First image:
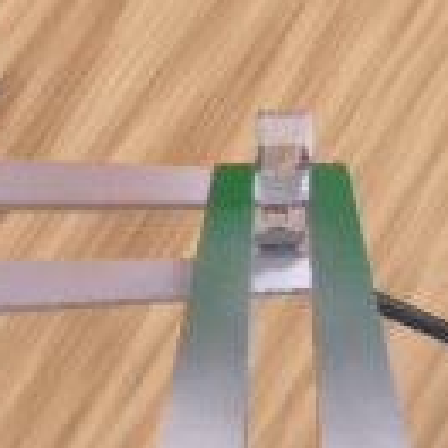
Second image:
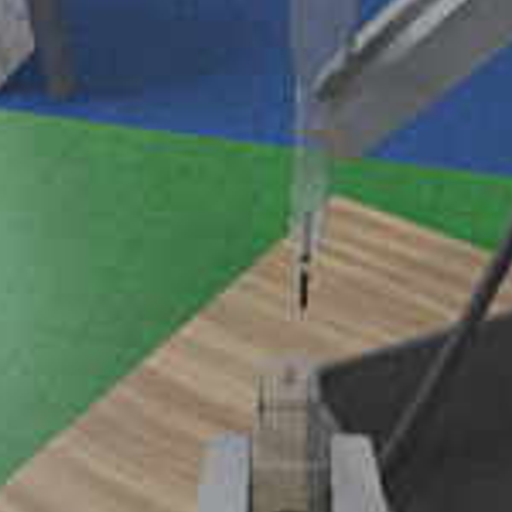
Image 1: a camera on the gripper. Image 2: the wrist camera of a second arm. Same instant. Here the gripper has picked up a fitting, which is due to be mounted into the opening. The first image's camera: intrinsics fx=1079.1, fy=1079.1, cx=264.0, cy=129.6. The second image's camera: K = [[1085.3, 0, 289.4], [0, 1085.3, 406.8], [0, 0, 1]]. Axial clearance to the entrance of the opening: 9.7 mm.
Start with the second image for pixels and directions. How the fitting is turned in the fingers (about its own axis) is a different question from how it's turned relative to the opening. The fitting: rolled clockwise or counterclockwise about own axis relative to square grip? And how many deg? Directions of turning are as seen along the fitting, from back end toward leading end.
Unclear from this view: somewhere between 23° clockwise and 14° counterclockwise. A closer look or another angle would help.
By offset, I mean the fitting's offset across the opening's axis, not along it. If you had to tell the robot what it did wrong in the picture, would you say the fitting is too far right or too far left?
I'd say it's too far right.
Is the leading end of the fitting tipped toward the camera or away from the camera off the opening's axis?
toward
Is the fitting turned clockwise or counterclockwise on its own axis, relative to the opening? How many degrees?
Can't tell exactly from this view: somewhere between 27° clockwise and 9° counterclockwise. A closer look or another angle would help.
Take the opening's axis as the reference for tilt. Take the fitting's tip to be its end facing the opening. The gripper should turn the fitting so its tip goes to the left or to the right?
So the tip goes to the right.
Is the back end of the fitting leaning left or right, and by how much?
Right, 3°
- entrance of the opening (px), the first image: x=275, y=210
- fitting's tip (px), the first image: x=278, y=202
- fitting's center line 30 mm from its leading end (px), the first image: x=281, y=148
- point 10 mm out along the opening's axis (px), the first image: x=274, y=192
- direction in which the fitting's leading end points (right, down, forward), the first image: [0.00, 0.29, 0.96]
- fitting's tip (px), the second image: x=303, y=302
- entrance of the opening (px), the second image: x=289, y=375
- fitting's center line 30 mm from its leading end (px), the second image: x=321, y=30
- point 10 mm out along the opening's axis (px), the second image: x=289, y=301
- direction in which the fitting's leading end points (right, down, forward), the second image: [-0.05, 0.83, 0.56]
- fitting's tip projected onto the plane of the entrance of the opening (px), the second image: x=302, y=373
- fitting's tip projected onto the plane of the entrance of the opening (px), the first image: x=279, y=218
